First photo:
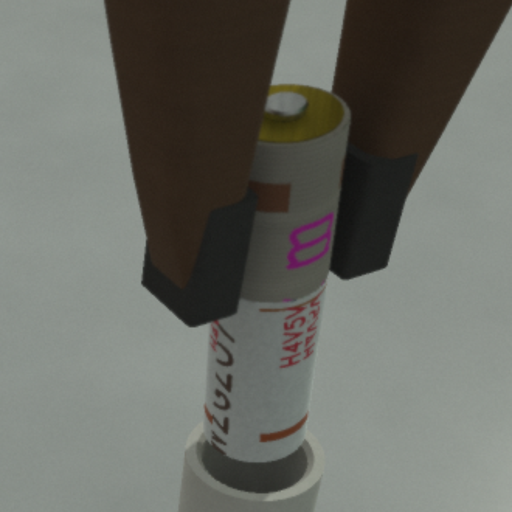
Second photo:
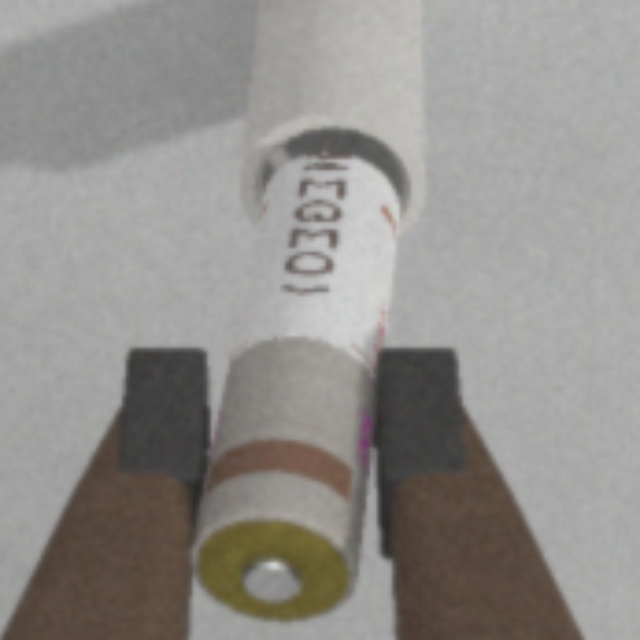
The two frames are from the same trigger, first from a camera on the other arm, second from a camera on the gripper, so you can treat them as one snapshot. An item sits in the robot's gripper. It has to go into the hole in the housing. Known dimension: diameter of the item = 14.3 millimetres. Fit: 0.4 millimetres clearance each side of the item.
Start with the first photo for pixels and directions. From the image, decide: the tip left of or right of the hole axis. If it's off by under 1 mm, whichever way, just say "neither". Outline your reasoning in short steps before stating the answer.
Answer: Tip at (253, 429), hole at (254, 453)
Gap along the axis ≈ 3.9 mm
Pushed straight in, it lands at (250, 449)
Its miss has a component of 4.6 px left
Scale that way ≈ 7.1 px/mm
Offset = 4.6 / 7.1 = 0.6 mm
So: neither
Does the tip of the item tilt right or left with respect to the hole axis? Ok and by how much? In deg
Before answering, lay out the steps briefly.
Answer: Tip at (253, 429)
50 mm back along its center line: (284, 112)
If it were straight, that would be at (309, 102)
The difference has a component of 23.2 px left
At about 9.11 px/mm, that's 23.2 / 9.11 = 2.5 mm
Its rear end leans asin(2.5 / 50) = 3° that way, so its tip points right
So: 3 deg right
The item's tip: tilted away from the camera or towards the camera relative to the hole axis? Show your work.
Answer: If it were straight, the item would be seen about 49° from end-on
It's seen about 46° from end-on
Its rear end leans 49 - 46 = 3° towards the camera, so its tip points away from the camera
So: away
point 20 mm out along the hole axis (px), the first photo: (273, 343)
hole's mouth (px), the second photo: (332, 190)
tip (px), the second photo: (331, 206)
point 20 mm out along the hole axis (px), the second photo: (326, 314)
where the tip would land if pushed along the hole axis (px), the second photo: (332, 183)
